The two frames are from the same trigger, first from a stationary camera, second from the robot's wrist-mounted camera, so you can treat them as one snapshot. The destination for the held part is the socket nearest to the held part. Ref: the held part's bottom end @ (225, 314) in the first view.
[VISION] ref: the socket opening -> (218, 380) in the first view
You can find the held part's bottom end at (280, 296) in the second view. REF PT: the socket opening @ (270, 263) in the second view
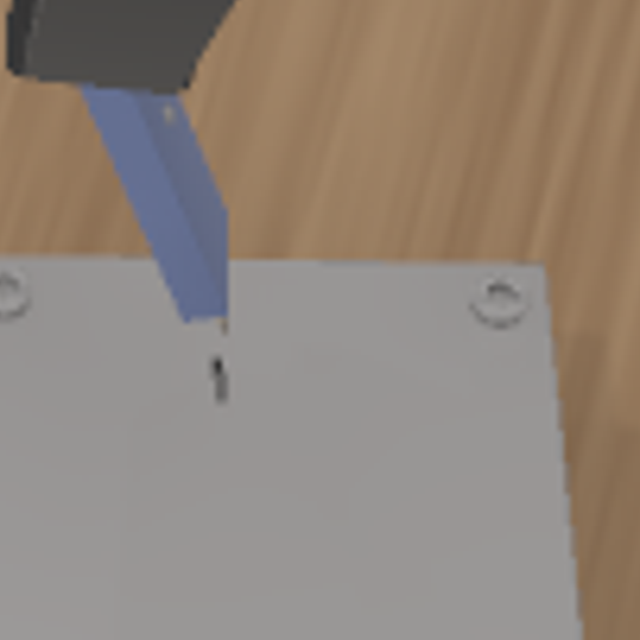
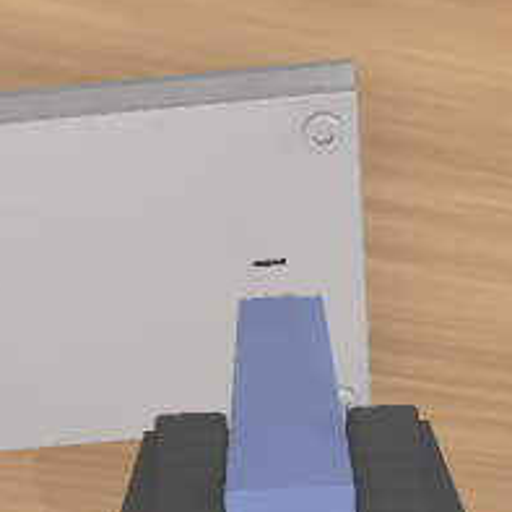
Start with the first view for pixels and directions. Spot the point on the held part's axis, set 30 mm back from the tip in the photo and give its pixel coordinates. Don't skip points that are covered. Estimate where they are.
(157, 154)

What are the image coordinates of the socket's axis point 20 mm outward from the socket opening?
(242, 275)

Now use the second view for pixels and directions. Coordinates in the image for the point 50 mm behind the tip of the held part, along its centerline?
(285, 405)

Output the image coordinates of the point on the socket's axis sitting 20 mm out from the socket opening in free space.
(273, 336)

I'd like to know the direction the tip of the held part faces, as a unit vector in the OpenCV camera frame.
[-0.03, -0.43, 0.90]

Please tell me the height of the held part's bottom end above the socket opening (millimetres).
10.6 mm

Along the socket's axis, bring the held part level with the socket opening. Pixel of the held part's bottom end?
(278, 259)

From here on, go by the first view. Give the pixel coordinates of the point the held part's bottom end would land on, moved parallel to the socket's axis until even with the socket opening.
(213, 369)

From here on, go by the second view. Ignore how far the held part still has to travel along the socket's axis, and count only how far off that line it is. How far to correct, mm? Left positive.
1.4 mm

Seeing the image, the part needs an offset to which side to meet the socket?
The left

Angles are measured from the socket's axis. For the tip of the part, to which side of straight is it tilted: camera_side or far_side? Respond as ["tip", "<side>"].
["tip", "far_side"]

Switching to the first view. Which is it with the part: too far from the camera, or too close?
Too far from the camera, 1.2 mm.

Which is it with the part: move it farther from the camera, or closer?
Move it closer to the camera, 1.2 mm.
